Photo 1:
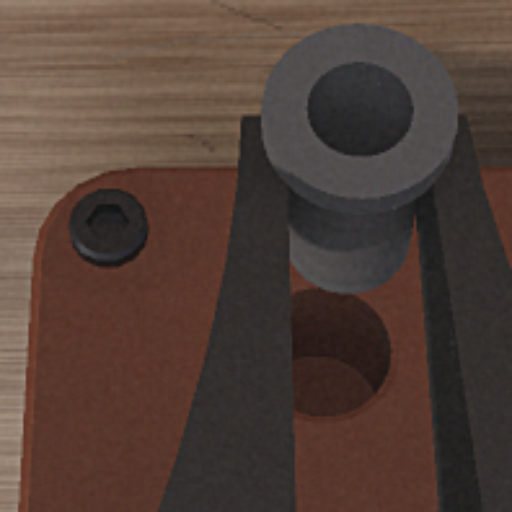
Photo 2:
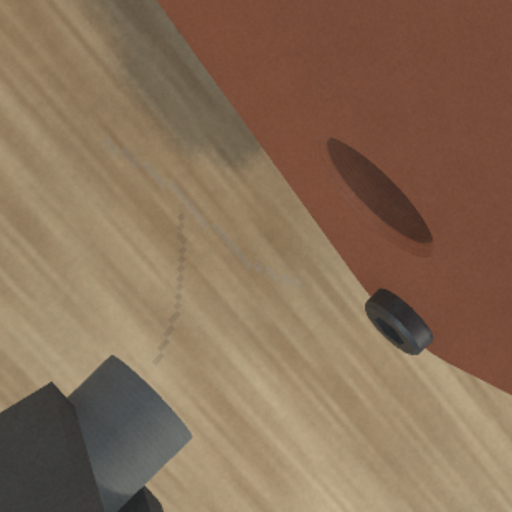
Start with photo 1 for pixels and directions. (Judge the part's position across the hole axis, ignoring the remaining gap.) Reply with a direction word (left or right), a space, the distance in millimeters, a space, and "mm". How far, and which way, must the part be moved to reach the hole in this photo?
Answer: left 0.9 mm

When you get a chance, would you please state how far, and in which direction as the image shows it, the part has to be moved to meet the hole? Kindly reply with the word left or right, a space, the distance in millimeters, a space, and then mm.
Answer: left 0.9 mm

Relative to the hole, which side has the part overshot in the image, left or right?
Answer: Right
